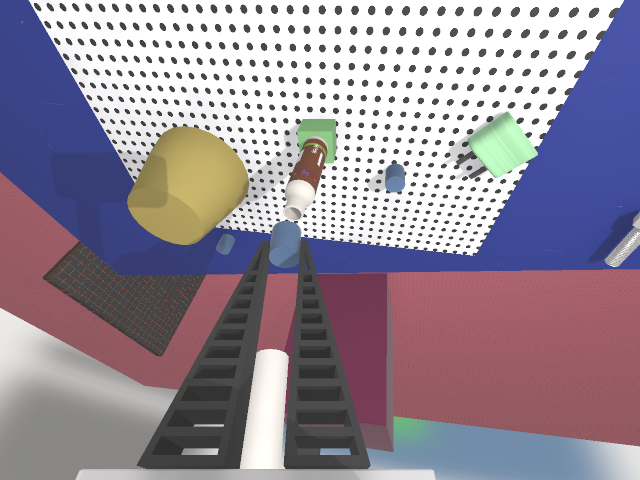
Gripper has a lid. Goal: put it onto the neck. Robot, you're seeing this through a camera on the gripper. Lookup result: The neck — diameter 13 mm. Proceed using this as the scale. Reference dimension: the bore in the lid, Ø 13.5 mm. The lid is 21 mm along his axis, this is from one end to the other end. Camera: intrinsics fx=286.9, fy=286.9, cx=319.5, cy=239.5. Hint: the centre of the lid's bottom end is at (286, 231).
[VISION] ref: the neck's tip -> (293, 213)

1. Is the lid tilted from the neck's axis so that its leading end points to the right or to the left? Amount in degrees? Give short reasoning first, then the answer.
Leading end at (286, 231)
20 mm back along its center line: (284, 256)
If it were straight, that would be at (277, 257)
The difference has a component of 6.3 px to the right
At about 1.85 px/mm, that's 6.3 / 1.85 = 3.4 mm
Its back end leans asin(3.4 / 20) = 10° that way, so its leading end points to the left
Answer: 10 deg left
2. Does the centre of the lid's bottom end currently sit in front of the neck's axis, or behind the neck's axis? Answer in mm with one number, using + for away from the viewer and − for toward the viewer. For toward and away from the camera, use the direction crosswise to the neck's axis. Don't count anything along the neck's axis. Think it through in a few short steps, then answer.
Leading end at (286, 231), neck at (293, 213)
Gap along the axis ≈ 16.4 mm
Pushed straight on, it lands at (293, 213)
Its miss has a component of 0.2 px toward the viewer
Scale that way ≈ 1.14 px/mm
Offset = 0.2 / 1.14 = 0.2 mm
Answer: -0.2
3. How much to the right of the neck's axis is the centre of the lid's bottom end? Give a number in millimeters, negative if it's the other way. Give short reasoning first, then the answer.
Leading end at (286, 231), neck at (293, 213)
Gap along the axis ≈ 16.4 mm
Pushed straight on, it lands at (293, 213)
Its miss has a component of 0.2 px to the left
Scale that way ≈ 1.59 px/mm
Offset = 0.2 / 1.59 = 0.1 mm
Answer: -0.1
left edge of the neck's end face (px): (283, 210)
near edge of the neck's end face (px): (295, 206)
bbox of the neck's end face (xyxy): [283, 205, 303, 221]
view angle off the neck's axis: 44 deg
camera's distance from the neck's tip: 18.3 cm
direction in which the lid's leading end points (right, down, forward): [-0.04, -0.69, 0.72]
